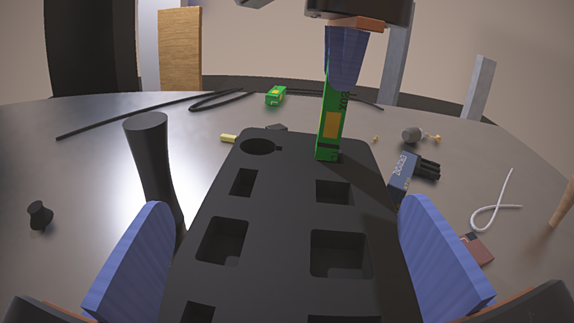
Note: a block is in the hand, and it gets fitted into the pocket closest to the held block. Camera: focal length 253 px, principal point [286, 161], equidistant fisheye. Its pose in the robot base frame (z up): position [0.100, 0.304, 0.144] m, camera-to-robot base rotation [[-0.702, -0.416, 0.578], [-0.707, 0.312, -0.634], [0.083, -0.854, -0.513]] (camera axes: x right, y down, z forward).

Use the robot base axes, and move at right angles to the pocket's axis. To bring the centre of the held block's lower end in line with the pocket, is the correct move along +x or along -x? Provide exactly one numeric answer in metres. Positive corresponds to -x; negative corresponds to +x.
0.003
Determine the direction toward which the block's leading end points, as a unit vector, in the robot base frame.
[0.00, 0.00, -1.00]
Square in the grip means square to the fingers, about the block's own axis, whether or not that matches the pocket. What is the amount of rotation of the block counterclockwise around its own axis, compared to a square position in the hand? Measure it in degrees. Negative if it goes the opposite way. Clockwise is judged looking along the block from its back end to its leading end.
-5
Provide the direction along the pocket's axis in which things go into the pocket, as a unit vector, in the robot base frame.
[0.00, 0.00, -1.00]
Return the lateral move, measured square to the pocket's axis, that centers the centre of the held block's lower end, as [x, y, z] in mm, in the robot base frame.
[-2.5, -2.4, 0.0]
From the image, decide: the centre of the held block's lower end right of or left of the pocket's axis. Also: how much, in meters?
Left, 0.003 m
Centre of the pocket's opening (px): [329, 154]
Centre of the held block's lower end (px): [325, 153]
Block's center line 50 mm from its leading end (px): [335, 94]
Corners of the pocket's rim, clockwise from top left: [318, 146], [338, 148], [341, 162], [319, 160]
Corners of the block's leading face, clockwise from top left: [315, 145], [335, 148], [336, 162], [314, 159]
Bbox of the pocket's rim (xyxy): [318, 146, 341, 162]
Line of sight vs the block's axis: 62°
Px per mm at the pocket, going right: 1.2
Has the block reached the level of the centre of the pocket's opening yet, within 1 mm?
Yes
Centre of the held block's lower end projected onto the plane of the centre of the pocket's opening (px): [325, 153]
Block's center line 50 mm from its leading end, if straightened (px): [335, 94]
